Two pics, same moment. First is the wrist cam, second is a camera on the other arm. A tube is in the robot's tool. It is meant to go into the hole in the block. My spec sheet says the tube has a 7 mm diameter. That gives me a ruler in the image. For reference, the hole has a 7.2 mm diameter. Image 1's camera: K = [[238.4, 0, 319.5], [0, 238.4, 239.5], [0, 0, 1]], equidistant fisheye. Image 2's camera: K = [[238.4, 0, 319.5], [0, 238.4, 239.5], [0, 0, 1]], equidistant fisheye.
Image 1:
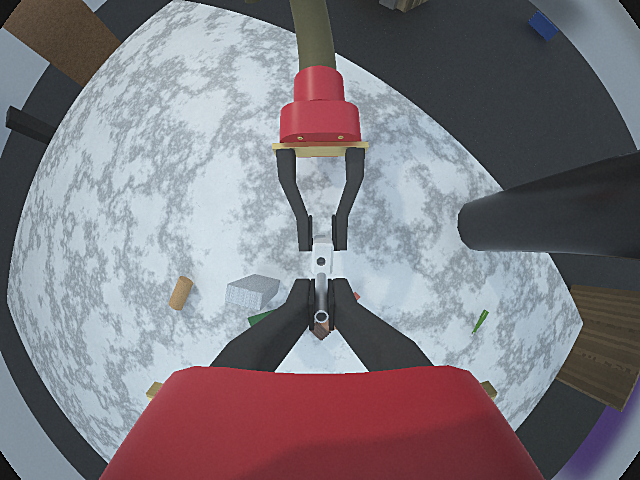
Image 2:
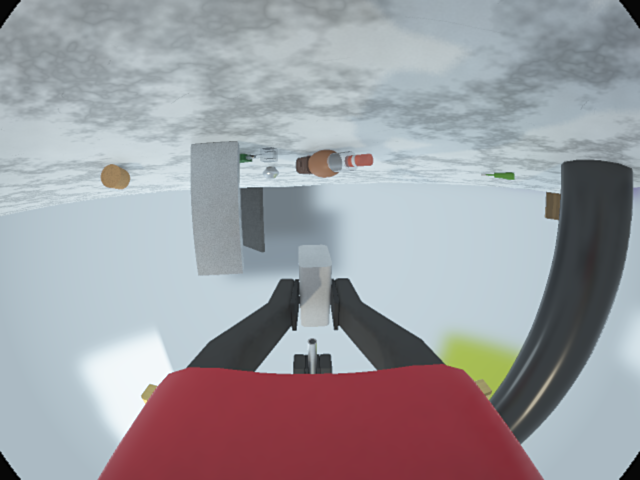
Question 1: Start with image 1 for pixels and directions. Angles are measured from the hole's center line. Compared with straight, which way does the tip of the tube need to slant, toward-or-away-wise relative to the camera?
Away from the camera
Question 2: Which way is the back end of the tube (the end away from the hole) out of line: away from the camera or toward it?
Away from the camera
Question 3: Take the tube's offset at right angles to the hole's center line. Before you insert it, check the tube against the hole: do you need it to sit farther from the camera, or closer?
Closer
